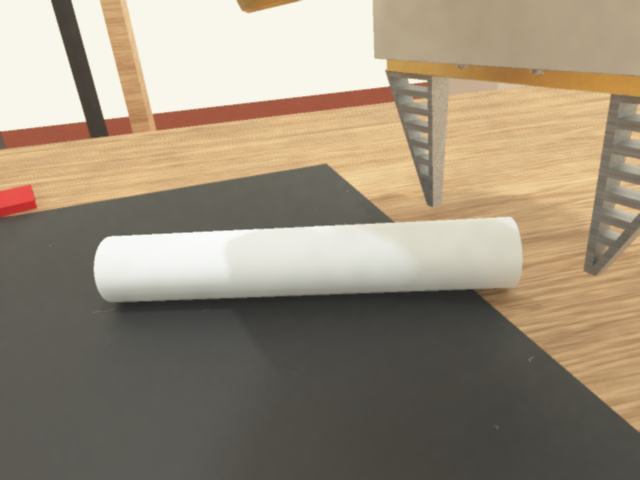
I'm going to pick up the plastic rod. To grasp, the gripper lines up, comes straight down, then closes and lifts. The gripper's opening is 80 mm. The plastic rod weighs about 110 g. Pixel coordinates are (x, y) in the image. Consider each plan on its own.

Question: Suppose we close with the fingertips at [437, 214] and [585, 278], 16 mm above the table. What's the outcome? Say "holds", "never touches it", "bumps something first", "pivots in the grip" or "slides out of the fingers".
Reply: slides out of the fingers

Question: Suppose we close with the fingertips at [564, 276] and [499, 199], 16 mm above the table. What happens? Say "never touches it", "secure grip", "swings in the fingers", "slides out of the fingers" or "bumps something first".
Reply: never touches it

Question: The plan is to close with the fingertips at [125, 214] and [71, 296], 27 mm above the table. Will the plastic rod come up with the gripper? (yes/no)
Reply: no

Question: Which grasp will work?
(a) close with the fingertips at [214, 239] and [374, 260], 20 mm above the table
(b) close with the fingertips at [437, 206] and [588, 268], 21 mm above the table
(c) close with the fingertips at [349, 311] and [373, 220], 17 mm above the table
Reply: (c)

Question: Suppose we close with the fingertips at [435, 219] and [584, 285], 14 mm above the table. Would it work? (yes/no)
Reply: no
